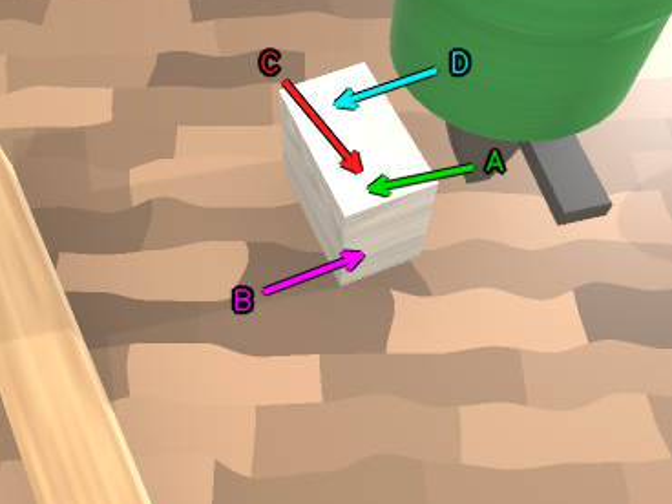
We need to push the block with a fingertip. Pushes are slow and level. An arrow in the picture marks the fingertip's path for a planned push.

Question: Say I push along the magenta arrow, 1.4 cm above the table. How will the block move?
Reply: It slides, and turns counterclockwise by about 30° (seen from above).
